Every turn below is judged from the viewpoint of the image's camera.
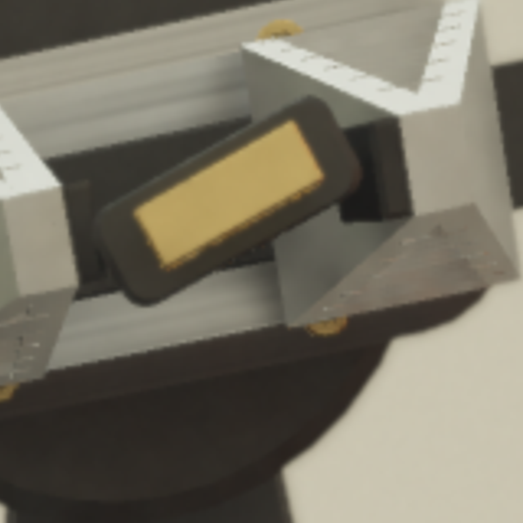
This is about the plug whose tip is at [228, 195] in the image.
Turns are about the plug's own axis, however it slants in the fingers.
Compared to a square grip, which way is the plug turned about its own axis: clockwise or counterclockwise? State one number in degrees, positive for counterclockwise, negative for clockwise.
18
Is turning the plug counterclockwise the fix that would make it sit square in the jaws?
No
